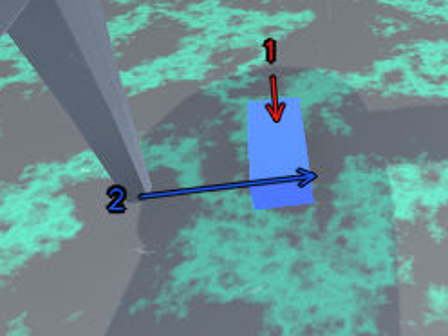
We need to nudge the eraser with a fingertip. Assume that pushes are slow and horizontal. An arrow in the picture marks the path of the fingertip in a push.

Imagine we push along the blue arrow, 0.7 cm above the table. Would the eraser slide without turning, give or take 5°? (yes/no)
no

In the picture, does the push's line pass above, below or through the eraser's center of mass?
Below it

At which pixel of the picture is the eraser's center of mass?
[278, 148]

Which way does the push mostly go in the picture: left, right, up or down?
right

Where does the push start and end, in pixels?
From [140, 196] to [314, 175]
